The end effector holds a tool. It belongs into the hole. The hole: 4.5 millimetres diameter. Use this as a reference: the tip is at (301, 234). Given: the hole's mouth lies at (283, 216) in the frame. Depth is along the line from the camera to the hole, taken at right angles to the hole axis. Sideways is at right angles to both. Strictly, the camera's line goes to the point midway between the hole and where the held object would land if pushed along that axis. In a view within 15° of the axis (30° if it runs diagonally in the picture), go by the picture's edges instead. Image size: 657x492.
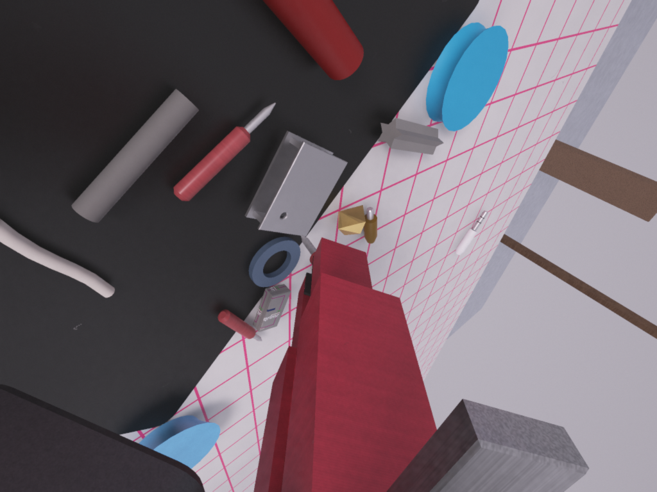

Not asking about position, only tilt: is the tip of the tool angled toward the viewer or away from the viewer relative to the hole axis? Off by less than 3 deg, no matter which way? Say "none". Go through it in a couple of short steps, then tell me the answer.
If it were straight, the tool would be seen about 54° from end-on
It's seen about 41° from end-on
Its rear end leans 54 - 41 = 13° toward the viewer, so its tip points away from the viewer
=> Away
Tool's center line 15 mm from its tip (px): (312, 250)
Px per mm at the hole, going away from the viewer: 1.1
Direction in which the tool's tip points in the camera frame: [-0.44, -0.55, 0.71]
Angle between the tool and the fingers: 28 deg
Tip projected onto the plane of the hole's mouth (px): (282, 217)
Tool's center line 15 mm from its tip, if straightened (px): (318, 250)
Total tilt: 16 deg
